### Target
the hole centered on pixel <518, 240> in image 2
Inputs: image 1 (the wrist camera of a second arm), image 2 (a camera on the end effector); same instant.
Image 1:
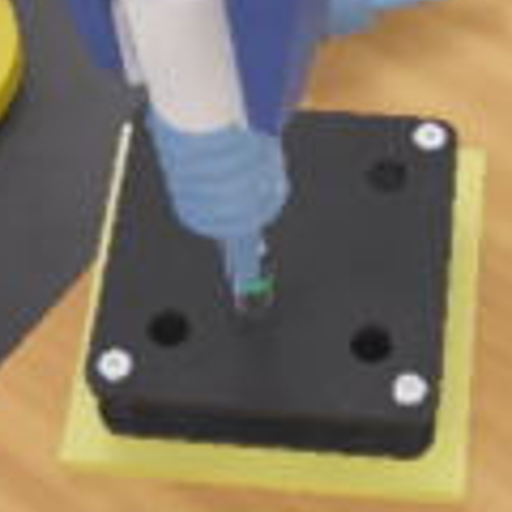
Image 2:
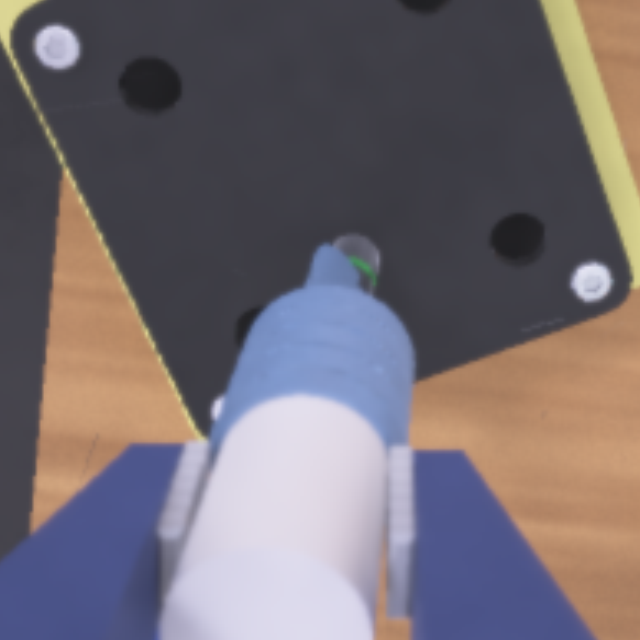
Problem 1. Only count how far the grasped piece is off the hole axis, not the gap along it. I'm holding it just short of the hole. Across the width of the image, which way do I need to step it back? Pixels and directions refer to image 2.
To the right.
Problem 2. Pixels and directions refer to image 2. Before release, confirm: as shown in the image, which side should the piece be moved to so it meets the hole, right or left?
Right
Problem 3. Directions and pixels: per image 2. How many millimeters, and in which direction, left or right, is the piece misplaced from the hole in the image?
21.0 mm, left
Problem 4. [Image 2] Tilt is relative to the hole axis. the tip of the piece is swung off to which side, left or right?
right
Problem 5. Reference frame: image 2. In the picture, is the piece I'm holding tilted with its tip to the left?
No
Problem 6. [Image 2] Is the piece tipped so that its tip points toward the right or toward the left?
Its tip points toward the right.
